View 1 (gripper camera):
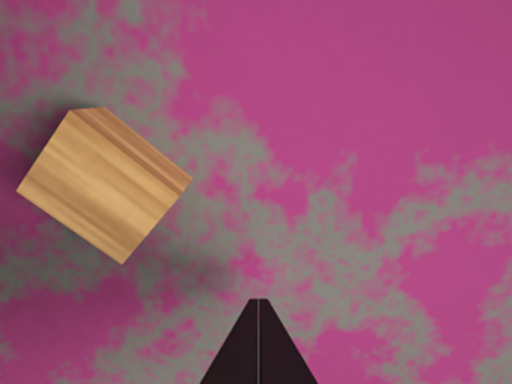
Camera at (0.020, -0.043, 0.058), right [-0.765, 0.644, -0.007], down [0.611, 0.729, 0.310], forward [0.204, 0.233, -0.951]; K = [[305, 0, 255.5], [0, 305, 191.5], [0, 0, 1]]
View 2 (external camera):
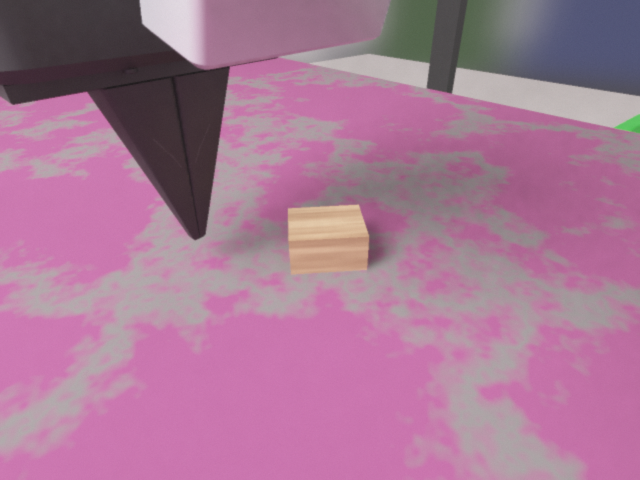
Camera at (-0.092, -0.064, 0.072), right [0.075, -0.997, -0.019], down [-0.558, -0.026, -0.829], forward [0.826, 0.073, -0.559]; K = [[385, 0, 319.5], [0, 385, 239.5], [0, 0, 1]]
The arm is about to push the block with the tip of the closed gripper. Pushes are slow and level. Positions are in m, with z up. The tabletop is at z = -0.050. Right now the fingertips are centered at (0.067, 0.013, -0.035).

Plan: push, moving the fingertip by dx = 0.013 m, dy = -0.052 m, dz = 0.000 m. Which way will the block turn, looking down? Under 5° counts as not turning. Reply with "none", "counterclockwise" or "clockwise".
clockwise
